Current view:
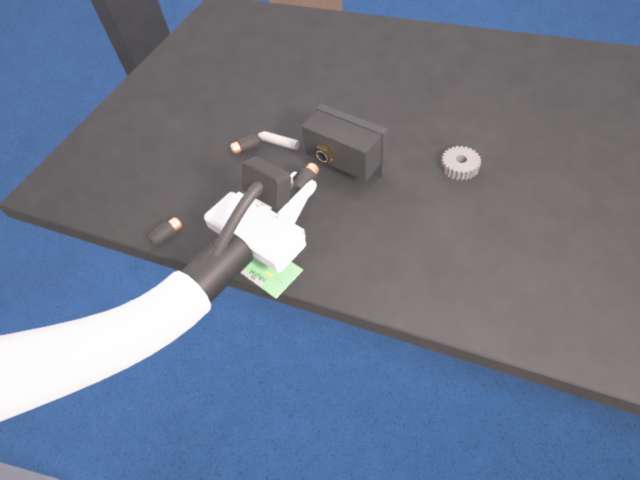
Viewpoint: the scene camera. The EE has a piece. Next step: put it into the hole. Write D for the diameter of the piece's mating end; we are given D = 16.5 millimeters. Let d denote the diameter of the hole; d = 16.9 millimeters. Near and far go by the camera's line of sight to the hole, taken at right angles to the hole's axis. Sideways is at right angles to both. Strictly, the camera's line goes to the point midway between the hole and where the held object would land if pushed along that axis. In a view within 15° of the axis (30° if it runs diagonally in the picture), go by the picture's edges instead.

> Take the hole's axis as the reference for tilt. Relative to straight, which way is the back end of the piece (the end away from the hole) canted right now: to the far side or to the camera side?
Camera side

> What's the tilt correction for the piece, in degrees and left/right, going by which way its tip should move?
6.8° right

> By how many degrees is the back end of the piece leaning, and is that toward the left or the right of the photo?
6.8°, toward the right.

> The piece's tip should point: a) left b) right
b
